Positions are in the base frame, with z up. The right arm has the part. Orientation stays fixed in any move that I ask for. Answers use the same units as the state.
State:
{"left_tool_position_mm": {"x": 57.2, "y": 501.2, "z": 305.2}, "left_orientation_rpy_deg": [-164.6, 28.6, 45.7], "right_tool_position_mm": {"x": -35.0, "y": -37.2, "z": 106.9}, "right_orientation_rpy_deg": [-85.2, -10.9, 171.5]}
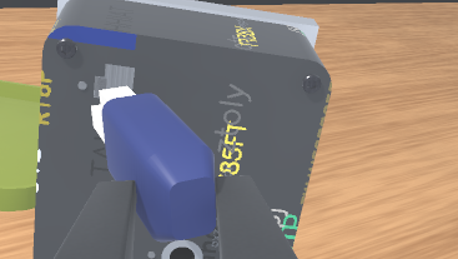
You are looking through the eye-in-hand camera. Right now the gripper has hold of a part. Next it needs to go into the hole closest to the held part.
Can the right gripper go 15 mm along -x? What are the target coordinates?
{"x": -50.0, "y": -37.2, "z": 106.9}
